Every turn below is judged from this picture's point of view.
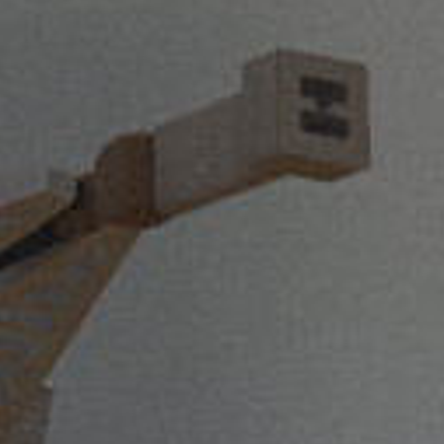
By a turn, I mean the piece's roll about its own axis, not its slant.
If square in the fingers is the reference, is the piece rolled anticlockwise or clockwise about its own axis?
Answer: Anticlockwise
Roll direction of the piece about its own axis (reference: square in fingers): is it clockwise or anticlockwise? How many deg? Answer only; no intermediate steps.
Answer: Anticlockwise, 11 degrees
